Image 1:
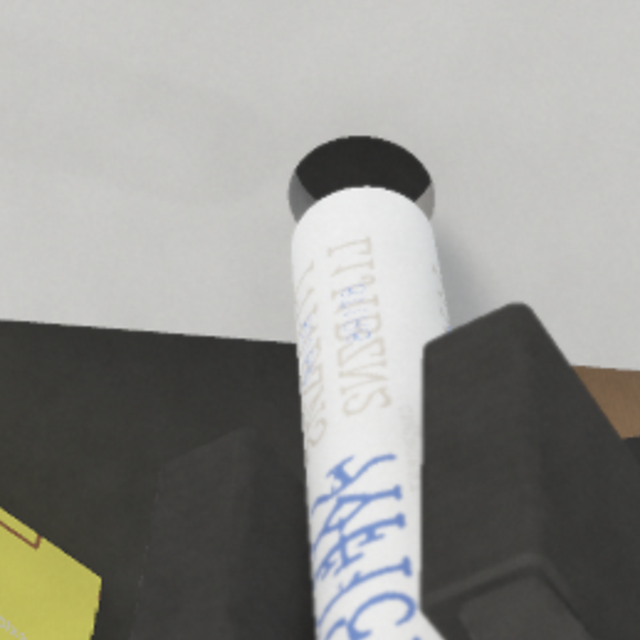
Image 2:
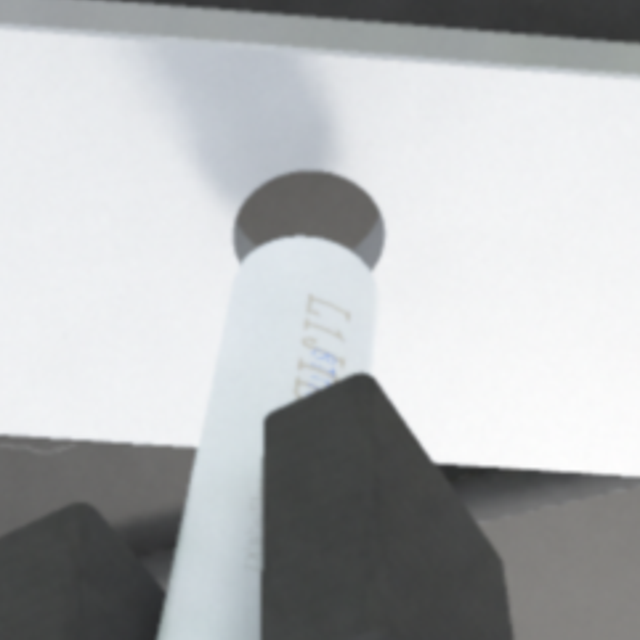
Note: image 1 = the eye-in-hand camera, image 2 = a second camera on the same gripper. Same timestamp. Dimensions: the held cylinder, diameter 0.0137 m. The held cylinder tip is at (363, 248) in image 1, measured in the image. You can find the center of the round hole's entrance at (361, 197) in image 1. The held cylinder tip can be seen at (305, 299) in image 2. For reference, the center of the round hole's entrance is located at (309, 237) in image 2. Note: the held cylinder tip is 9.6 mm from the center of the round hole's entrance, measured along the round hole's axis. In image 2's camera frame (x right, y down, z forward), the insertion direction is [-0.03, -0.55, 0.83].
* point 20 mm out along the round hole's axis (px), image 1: (351, 322)
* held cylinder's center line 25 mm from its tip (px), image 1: (383, 410)
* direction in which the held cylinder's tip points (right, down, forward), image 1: [-0.11, -0.55, 0.83]
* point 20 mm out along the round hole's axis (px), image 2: (314, 356)
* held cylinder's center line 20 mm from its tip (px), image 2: (283, 437)
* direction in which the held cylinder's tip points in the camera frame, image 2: [0.09, -0.59, 0.80]
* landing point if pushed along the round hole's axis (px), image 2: (302, 244)
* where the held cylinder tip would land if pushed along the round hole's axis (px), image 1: (367, 191)
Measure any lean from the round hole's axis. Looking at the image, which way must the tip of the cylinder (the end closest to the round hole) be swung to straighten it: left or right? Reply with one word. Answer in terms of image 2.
left
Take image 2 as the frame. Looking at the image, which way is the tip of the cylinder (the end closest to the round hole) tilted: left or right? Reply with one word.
right
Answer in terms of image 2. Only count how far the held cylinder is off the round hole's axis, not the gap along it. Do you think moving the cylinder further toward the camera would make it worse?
No
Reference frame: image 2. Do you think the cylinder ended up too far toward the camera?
No
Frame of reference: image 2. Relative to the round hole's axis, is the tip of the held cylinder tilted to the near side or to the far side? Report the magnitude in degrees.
2 deg to the near side
